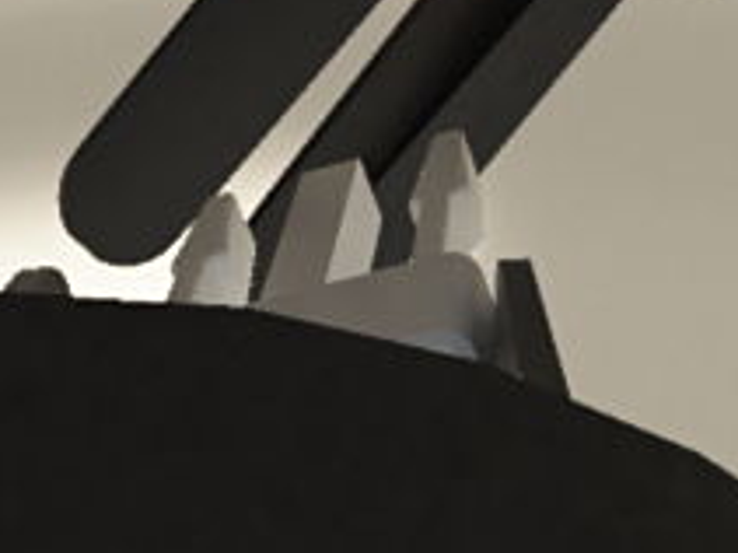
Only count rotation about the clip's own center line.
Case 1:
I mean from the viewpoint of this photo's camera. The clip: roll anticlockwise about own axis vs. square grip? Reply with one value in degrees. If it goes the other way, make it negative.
18
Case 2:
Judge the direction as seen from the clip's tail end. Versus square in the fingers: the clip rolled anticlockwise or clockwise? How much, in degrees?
Anticlockwise, 18°
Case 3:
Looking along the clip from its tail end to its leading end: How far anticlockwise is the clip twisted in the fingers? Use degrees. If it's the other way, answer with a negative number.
18
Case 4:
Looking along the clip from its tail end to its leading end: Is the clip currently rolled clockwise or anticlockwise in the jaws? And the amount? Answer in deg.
Anticlockwise, 18°
